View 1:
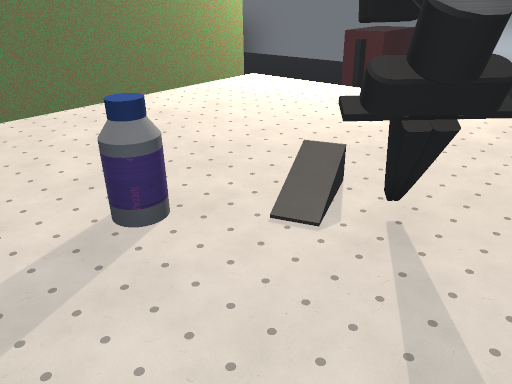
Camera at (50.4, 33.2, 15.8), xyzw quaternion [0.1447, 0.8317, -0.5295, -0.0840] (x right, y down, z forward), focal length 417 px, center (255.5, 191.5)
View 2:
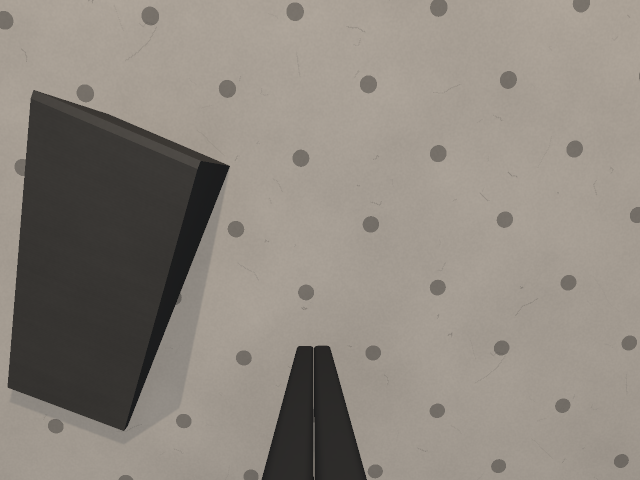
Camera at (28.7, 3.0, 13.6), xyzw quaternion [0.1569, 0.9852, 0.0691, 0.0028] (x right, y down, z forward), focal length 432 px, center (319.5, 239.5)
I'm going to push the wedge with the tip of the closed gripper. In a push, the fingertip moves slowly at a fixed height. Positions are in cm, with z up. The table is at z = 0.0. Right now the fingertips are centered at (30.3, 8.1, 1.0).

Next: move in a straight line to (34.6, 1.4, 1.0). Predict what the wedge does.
It slides, and turns counterclockwise by about 25° (seen from above).

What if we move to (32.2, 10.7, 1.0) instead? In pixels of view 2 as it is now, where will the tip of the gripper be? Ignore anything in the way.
(280, 450)

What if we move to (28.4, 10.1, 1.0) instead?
(391, 397)

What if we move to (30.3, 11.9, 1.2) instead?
(351, 468)

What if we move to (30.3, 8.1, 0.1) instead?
(313, 344)

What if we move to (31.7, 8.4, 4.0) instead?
(261, 434)
